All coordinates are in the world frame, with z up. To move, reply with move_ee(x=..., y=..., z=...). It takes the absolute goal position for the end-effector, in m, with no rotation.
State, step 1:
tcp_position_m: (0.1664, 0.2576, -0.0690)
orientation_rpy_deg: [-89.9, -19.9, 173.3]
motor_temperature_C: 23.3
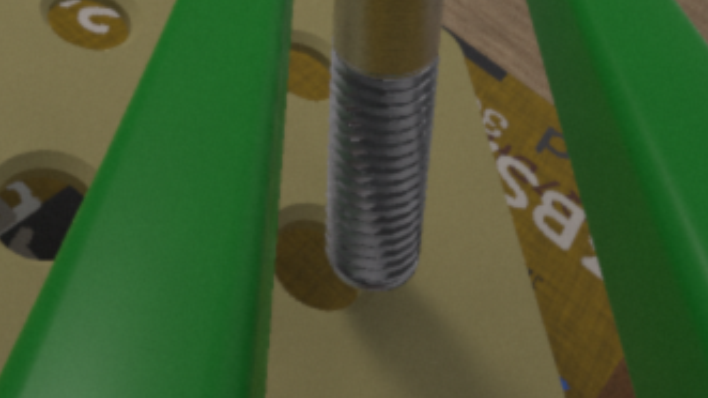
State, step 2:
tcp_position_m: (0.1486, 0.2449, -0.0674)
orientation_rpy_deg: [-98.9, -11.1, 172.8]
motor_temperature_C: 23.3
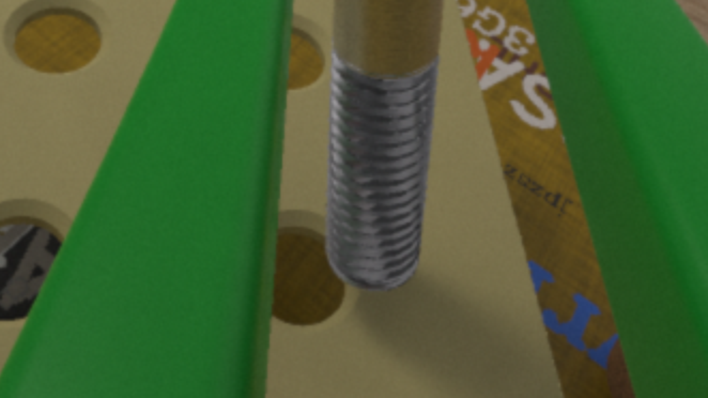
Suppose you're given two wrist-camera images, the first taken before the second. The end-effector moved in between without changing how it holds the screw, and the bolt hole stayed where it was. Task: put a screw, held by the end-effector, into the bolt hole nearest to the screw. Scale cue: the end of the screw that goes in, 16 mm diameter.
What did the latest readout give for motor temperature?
23.3 C
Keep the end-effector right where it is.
move_ee(x=0.1486, y=0.2449, z=-0.0674)
